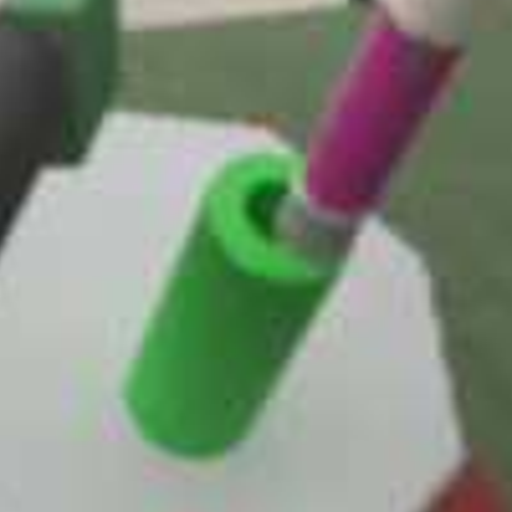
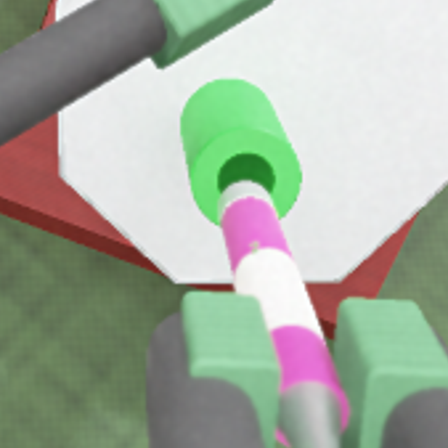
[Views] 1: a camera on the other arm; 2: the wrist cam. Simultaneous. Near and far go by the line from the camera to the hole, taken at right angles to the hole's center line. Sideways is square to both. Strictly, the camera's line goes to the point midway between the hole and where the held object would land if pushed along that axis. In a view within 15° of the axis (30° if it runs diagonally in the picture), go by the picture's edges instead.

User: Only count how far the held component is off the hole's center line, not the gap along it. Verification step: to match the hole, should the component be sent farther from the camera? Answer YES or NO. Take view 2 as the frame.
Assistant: NO

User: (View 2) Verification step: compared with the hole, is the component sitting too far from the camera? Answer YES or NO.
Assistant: YES

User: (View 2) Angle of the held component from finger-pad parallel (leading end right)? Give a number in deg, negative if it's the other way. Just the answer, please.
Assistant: 0

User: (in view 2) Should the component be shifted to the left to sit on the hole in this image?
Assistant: No

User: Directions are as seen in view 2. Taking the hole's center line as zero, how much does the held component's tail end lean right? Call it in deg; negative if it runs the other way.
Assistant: 0
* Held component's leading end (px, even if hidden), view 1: (310, 237)
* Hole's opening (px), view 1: (283, 212)
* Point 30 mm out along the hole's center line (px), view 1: (384, 12)
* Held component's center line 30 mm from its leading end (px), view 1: (417, 38)
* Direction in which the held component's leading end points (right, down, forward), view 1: [-0.31, 0.71, 0.64]
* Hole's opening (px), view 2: (246, 180)
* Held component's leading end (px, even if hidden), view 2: (244, 206)
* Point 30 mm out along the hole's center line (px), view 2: (266, 242)
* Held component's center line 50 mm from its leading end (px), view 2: (281, 326)
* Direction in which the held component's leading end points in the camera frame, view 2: [0.06, -0.33, 0.94]
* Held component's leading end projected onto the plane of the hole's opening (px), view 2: (243, 205)
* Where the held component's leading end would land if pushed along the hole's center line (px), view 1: (310, 238)
